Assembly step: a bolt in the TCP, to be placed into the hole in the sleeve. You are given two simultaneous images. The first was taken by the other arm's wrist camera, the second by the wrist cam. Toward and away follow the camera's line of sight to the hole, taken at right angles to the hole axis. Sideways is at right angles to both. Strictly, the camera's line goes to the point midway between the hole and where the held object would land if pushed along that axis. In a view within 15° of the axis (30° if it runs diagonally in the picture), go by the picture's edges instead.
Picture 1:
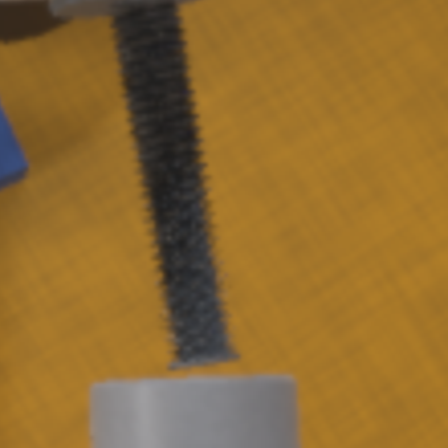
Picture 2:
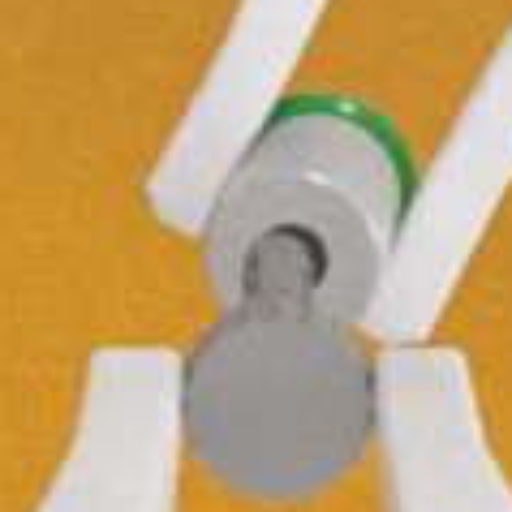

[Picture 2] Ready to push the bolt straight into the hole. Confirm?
Not yet. Tilt the bolt's back end 7 deg left, pivoting on its tip. Move the bolt 1 mm right and 1 mm closer to the camera. Then slide it straight in.
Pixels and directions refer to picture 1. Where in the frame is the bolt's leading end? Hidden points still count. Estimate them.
[204, 364]
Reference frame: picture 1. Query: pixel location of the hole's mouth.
[192, 379]
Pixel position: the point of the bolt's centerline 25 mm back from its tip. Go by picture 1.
[150, 45]
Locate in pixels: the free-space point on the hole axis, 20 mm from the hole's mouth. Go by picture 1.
[180, 119]
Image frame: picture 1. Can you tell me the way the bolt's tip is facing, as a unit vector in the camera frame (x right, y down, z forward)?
[0.16, 0.98, -0.15]
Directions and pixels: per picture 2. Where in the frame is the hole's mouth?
[291, 259]
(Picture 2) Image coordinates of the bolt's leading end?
[276, 264]
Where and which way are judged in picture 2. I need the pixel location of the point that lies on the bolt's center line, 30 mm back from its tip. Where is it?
[278, 391]
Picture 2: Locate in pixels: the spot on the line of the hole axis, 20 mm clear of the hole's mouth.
[261, 333]
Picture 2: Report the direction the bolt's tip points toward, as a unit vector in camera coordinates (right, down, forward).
[0.05, -0.17, 0.98]
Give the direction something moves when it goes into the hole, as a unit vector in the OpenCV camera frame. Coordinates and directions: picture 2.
[0.17, -0.15, 0.97]
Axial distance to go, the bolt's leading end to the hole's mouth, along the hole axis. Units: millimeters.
1 mm
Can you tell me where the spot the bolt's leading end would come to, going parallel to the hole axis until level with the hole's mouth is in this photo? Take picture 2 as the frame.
[278, 261]
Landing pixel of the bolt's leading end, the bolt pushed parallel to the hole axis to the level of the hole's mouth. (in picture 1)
[205, 379]
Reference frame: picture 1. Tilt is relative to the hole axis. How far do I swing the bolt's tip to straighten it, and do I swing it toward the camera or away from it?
3°, toward the camera
